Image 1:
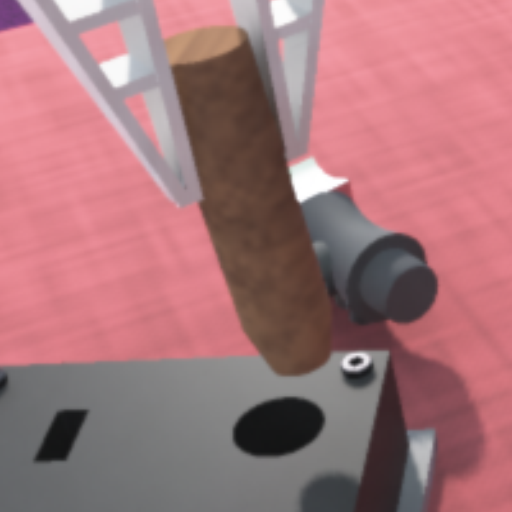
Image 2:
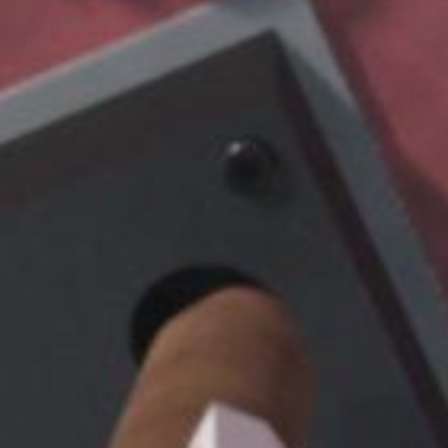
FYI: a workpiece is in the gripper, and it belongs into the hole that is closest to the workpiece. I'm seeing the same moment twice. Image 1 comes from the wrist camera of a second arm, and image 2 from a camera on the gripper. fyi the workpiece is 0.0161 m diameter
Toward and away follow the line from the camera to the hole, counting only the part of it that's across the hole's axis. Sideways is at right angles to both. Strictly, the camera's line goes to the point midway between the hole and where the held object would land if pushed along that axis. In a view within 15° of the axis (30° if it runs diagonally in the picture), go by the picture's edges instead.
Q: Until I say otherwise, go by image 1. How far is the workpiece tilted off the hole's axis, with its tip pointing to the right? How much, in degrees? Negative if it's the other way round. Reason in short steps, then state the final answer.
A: Tip at (301, 359)
50 mm back along its center line: (219, 110)
If it were straight, that would be at (238, 122)
The difference has a component of 16.0 px to the left
At about 6.34 px/mm, that's 16.0 / 6.34 = 2.5 mm
Its back end leans asin(2.5 / 50) = 3° that way, so its tip points to the right
=> 3

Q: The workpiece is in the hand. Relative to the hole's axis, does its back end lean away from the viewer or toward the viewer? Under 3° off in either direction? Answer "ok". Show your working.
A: If it were straight, the workpiece would be seen about 53° from end-on
It's seen about 60° from end-on
Its back end leans 60 - 53 = 7° away from the viewer, so its tip points toward the viewer
=> away

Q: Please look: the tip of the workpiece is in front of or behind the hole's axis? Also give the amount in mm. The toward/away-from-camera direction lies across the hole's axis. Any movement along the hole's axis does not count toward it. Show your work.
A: Image 1: tip at (301, 359), hole at (278, 426)
Image 2: tip at (242, 339), hole at (207, 336)
Let g be the gap along the axis, d the offset away from image 1's camera, and s the offset to the right in image 1
s ≈ 7.0 mm
In image 1 it looks 10.8 mm out along the axis: 0.77 g + 0.63 d - 0.01 s = 10.8
In image 2 it looks 0.1 mm out along the axis: 0.45 g - 0.6 d - 0.66 s = 0.1
Solving: g = 12.7 mm, d = 1.7 mm
=> 1.7 mm behind
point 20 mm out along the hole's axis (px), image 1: (255, 343)
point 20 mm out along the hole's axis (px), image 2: (202, 432)
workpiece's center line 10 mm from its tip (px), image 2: (229, 383)
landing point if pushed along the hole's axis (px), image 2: (243, 284)
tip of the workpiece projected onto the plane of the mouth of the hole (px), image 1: (314, 411)
